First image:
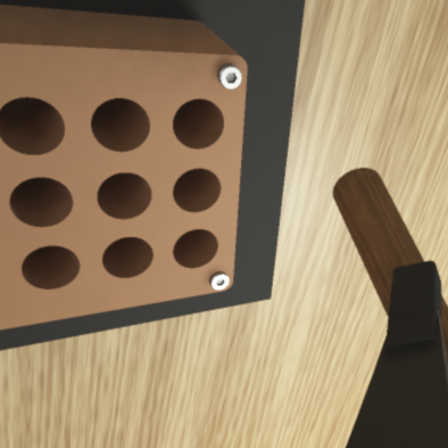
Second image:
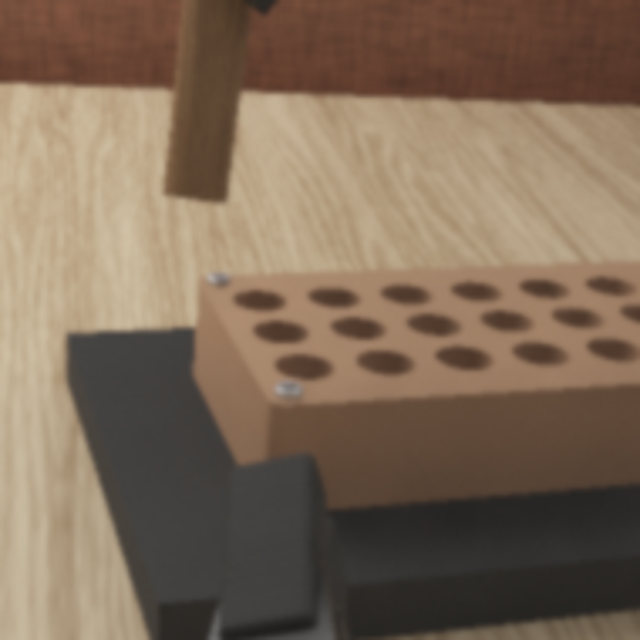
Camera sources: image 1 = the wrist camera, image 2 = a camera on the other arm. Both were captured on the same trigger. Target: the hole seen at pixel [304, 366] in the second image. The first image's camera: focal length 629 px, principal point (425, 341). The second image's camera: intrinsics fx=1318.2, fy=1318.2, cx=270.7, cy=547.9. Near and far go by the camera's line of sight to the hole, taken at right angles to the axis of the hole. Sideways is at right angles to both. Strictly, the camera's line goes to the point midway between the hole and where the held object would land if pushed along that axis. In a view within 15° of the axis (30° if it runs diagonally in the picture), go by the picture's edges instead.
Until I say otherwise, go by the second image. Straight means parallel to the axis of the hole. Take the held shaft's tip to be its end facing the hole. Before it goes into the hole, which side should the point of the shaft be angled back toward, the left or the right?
It should be angled back toward the right.

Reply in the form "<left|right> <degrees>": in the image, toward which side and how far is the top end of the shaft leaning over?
right 4.1

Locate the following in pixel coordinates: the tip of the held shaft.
(194, 199)

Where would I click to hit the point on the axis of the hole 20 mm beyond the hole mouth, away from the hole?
(311, 288)

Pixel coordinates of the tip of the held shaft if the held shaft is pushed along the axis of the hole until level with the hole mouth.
(188, 372)

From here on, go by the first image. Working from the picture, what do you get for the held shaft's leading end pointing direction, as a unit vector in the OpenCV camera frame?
[-0.39, -0.80, 0.46]

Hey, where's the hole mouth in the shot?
(199, 124)

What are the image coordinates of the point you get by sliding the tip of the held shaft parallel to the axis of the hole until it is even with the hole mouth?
(288, 124)

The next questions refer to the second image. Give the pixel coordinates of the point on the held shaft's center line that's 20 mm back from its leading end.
(206, 104)

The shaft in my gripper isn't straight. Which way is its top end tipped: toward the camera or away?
Away from the camera.

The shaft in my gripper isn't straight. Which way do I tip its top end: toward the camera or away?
Toward the camera.

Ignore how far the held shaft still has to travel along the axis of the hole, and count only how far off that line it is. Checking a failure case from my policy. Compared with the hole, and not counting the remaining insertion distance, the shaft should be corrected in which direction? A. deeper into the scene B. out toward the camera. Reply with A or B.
A

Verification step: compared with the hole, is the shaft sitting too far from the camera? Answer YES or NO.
NO

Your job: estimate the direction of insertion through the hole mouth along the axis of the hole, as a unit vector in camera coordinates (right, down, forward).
[-0.07, 0.84, 0.54]

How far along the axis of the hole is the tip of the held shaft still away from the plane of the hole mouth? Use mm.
42 mm

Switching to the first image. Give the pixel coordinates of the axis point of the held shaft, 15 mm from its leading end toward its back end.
(376, 226)

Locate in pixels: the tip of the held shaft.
(357, 188)

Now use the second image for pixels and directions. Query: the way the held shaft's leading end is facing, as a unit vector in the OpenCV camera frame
[-0.14, 0.95, 0.29]

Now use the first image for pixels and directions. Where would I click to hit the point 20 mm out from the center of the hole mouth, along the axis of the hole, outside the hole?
(227, 155)

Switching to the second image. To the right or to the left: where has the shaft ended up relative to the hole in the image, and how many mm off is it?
To the left, 28 mm

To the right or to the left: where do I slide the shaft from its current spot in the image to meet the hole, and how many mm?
To the right, 28 mm

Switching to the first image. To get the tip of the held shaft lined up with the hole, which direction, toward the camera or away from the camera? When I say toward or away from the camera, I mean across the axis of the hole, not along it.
toward

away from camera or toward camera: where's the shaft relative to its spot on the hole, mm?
away from camera, 21 mm
